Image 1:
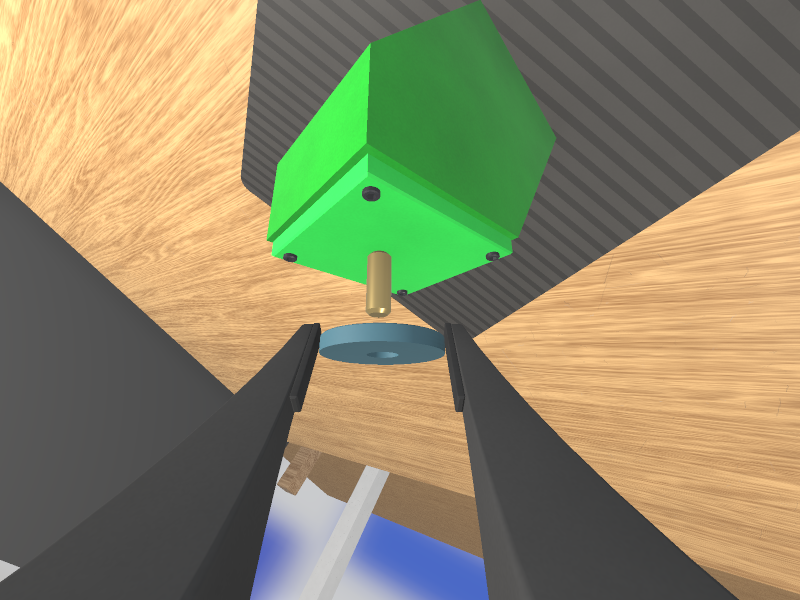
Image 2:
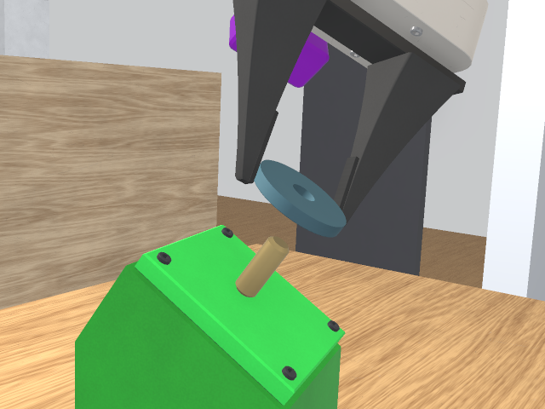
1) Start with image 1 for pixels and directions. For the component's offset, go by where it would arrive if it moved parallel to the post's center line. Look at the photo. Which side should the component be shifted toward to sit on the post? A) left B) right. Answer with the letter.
A
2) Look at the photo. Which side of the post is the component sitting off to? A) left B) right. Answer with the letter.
B
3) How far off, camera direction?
12.4 mm too close to the camera.
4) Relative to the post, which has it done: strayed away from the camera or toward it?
toward
